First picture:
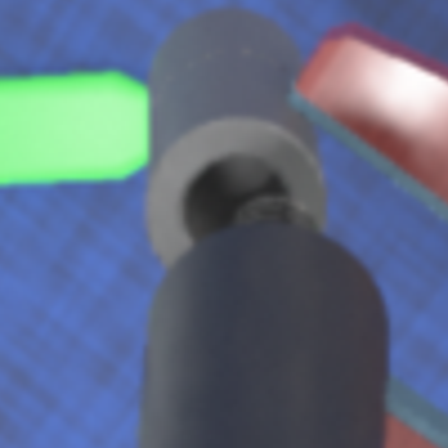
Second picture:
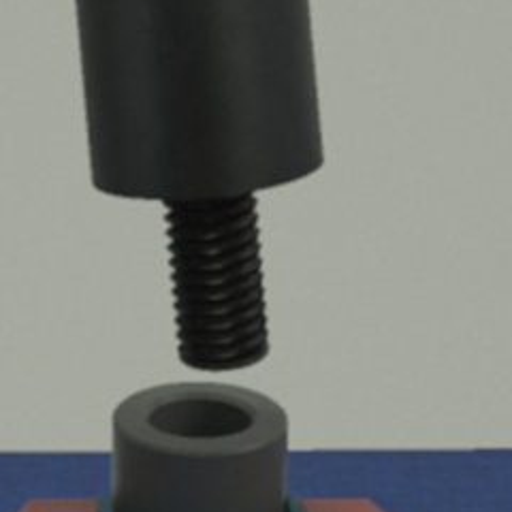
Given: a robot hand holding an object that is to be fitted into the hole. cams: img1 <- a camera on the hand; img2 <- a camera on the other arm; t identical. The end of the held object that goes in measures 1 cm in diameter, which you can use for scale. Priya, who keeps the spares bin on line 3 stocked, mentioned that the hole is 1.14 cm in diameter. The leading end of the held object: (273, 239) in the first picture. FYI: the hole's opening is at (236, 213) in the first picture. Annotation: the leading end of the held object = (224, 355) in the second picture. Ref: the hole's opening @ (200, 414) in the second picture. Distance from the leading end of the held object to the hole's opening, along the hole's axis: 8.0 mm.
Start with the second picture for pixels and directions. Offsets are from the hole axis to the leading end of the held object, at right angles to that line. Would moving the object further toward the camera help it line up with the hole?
No

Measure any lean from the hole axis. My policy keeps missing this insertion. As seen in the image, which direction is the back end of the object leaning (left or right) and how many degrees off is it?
Left, 6 degrees

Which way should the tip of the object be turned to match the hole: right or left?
Left

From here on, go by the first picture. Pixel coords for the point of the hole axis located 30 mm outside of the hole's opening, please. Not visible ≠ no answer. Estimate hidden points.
(245, 334)

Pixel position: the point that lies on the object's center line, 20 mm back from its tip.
(267, 337)

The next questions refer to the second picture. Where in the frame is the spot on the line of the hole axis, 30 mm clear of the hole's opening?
(204, 145)

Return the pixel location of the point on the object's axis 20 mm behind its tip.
(207, 171)

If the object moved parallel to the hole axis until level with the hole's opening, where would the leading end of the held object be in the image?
(222, 424)

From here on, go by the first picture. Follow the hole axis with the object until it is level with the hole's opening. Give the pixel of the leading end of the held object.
(270, 209)

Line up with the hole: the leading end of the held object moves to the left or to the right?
Left

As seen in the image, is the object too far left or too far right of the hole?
Too far right

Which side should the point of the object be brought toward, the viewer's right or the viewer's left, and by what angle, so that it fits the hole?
The viewer's left, 4°

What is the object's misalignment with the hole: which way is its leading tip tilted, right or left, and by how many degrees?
Right, 4 degrees
